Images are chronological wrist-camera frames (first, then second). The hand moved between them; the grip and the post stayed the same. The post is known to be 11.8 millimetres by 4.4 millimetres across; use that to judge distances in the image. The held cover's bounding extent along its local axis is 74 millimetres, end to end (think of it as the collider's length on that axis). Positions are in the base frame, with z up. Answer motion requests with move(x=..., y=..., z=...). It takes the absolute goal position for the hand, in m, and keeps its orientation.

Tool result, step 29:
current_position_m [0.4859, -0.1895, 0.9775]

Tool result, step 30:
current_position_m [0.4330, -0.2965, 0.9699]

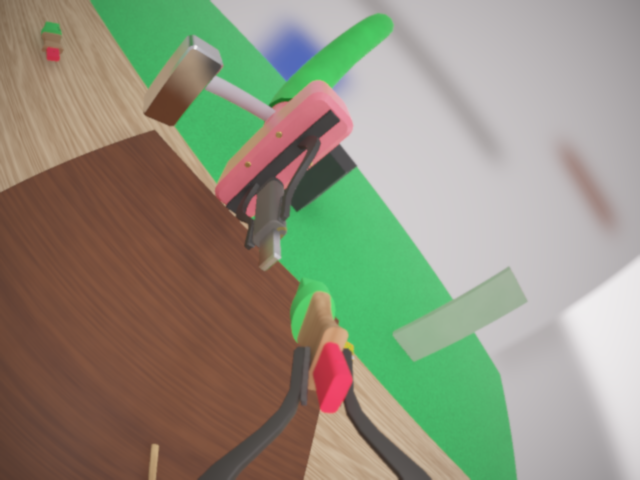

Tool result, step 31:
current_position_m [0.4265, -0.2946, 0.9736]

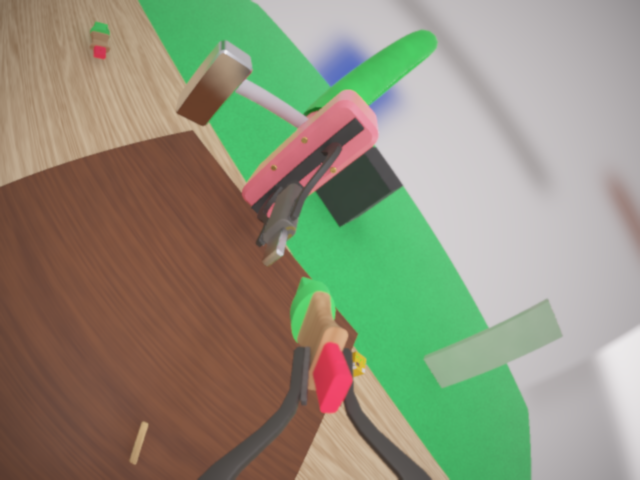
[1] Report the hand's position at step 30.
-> [0.4330, -0.2965, 0.9699]
